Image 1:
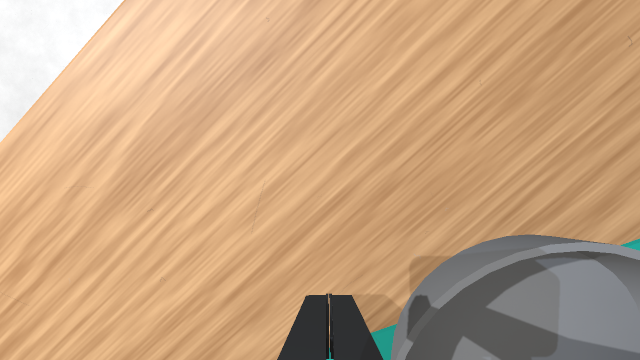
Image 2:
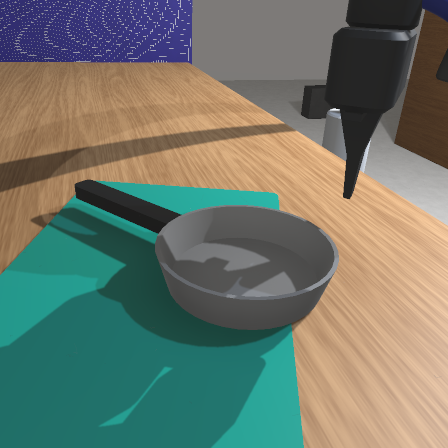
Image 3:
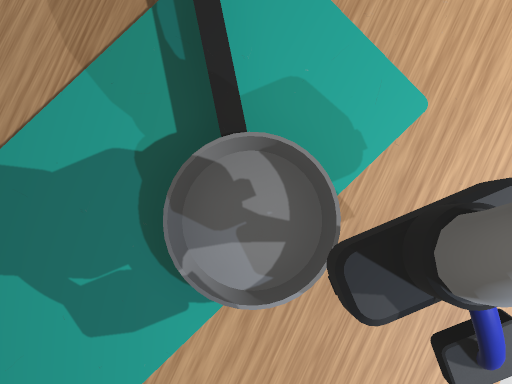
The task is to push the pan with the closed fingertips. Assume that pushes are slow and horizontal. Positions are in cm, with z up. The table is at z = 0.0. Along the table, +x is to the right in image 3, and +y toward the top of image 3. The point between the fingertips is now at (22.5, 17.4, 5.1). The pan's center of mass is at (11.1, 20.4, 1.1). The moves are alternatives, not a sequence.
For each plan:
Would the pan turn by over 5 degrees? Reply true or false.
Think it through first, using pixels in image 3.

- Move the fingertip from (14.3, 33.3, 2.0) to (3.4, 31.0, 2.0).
Center of mass: (249, 206)
Path: (286, 53) to (157, 79)
Looking along the push, its line passes 12.0 cm right of the center of mass.
Pushing on the right turns it counterclockwise.
Answer: true

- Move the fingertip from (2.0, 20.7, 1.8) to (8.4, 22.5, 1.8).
Center of mass: (249, 206)
Path: (140, 202) to (216, 181)
Looking along the push, its line passes 2.8 cm left of the center of mass.
Pushing on the left turns it clockwise.
Answer: true

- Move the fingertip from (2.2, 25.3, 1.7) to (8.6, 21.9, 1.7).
Center of mass: (249, 206)
Path: (143, 147) to (218, 188)
Looking along the push, its line passes 0.1 cm left of the center of mass.
That leaves almost no lever to turn it.
Answer: false

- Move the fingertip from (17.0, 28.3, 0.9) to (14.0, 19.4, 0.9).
Center of mass: (249, 206)
Path: (317, 113) to (283, 217)
Looking along the push, its line passes 3.1 cm left of the center of mass.
Pushing on the left turns it clockwise.
Answer: true

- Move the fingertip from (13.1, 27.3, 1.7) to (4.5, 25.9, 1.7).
Center of mass: (249, 206)
Path: (272, 123) to (170, 140)
Looking along the push, its line passes 6.5 cm right of the center of mass.
Pushing on the right turns it counterclockwise.
Answer: true

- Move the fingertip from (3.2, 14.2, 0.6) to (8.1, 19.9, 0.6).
Center of mass: (249, 206)
Path: (155, 279) to (213, 212)
Looking along the push, its line passes 2.0 cm left of the center of mass.
Pushing on the left turns it clockwise.
Answer: true
